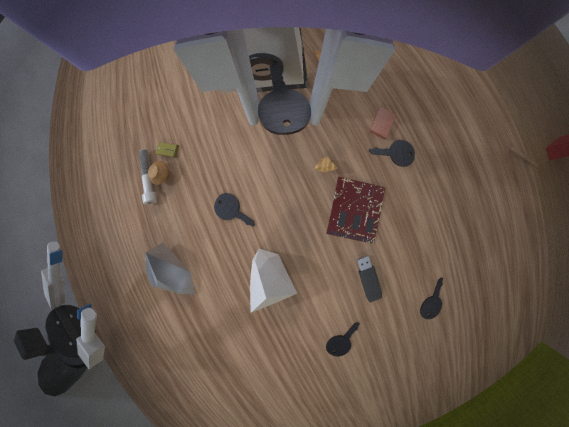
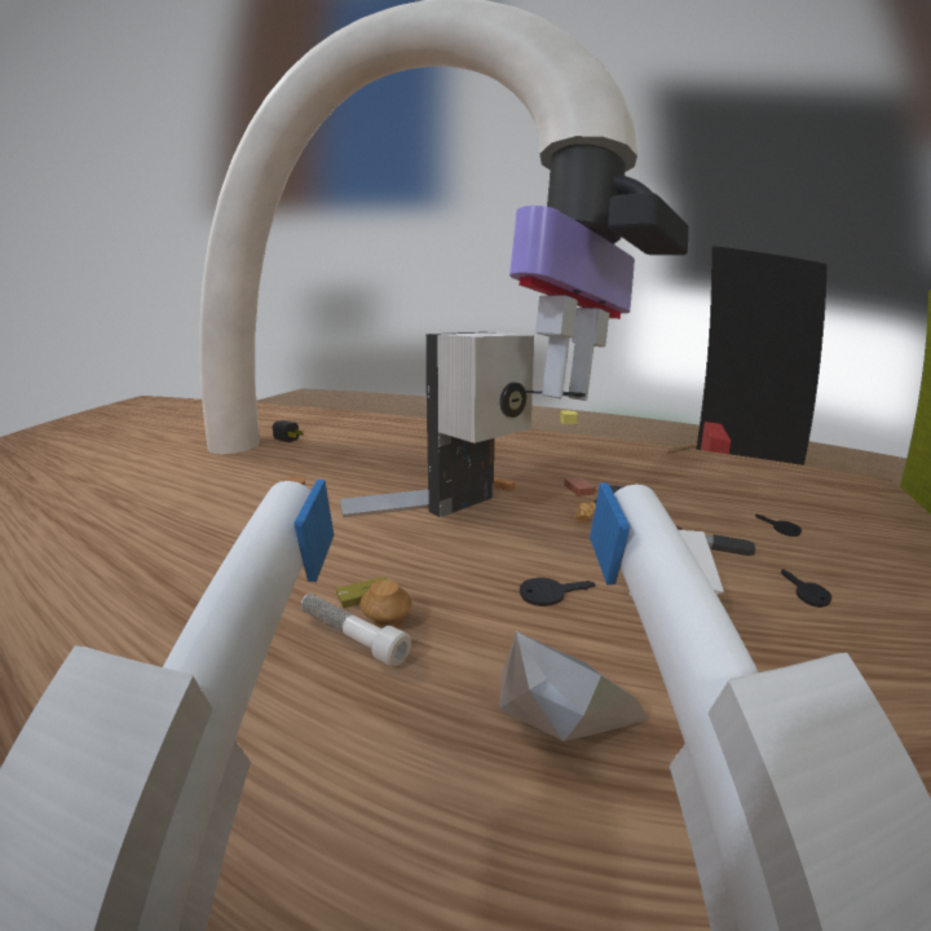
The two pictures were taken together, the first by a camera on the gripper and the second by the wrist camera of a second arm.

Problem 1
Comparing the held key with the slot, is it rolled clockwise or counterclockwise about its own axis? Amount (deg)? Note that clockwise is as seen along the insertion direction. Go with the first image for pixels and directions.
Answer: Unclear from this view: probably between 15° clockwise and 14° counterclockwise. A closer look or another angle would help.
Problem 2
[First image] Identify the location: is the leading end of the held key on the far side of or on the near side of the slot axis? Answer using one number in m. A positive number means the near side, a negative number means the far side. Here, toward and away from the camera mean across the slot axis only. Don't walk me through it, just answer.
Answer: 0.008
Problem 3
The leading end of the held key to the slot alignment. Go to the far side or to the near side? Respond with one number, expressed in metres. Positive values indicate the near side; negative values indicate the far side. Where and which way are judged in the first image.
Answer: -0.008
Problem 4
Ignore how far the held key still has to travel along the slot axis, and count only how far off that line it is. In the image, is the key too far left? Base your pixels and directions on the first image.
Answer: No
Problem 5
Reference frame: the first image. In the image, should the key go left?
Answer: Yes
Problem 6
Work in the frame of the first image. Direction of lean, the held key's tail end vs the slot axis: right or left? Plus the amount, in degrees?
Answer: Right, 8°
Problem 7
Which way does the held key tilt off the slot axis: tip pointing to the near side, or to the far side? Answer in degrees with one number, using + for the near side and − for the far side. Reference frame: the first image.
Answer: -7
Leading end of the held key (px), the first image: (275, 63)
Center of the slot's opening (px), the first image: (261, 69)
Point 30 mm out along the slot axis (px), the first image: (260, 110)
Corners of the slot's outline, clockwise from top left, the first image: (254, 69), (268, 68), (268, 70), (256, 71)
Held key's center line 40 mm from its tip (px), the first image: (285, 117)
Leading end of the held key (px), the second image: (524, 391)
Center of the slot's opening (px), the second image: (515, 400)
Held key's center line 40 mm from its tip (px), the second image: (572, 394)
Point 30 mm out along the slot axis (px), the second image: (547, 406)
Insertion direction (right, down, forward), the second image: [-0.67, -0.24, 0.70]
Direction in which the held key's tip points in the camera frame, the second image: [-0.78, -0.13, 0.61]
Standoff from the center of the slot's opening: 0.000 m
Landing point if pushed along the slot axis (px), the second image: (524, 391)
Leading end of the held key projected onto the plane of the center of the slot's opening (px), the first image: (275, 63)
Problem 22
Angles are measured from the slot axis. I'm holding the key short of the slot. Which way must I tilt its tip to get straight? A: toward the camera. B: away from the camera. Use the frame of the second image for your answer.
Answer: B
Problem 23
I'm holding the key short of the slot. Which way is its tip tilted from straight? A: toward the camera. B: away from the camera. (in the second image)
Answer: A
